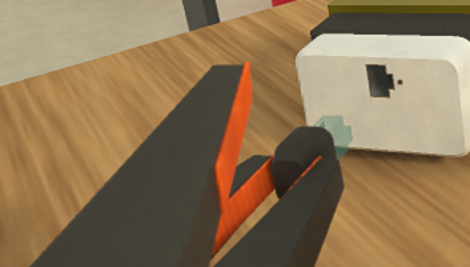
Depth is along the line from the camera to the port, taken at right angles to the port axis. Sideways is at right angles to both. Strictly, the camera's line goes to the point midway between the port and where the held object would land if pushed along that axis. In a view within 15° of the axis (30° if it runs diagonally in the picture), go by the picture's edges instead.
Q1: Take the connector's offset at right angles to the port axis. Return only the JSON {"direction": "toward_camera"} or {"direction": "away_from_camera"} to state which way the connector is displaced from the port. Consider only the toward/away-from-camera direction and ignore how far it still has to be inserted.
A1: {"direction": "toward_camera"}

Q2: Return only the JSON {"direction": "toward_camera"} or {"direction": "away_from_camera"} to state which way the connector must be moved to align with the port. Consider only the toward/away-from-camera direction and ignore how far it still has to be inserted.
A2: {"direction": "away_from_camera"}

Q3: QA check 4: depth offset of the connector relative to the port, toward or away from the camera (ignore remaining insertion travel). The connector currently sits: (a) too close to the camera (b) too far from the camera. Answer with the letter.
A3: a

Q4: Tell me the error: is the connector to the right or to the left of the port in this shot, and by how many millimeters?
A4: To the right, 1.2 millimeters

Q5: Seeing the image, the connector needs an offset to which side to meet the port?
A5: The left

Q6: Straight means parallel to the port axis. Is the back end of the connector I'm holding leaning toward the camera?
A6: Yes.
